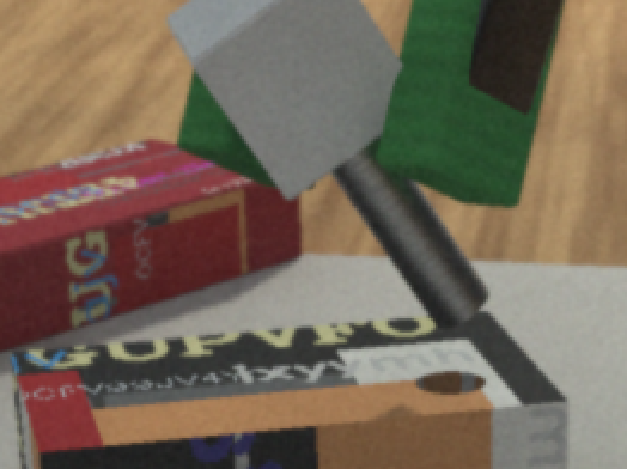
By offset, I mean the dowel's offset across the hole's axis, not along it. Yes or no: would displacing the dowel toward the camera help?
Yes
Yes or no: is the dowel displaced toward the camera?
No
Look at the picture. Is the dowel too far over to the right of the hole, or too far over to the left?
right
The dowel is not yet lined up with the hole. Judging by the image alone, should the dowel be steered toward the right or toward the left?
Toward the left
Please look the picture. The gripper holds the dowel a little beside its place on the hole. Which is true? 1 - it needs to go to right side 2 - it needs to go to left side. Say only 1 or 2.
2
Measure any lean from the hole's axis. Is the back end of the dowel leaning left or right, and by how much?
Left, 30°
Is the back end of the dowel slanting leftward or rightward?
It slants leftward.
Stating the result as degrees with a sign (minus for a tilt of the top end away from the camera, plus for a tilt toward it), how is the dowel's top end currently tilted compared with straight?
+13°
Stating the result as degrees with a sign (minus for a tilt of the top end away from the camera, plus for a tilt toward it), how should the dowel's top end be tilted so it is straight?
-13°
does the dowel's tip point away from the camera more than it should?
yes
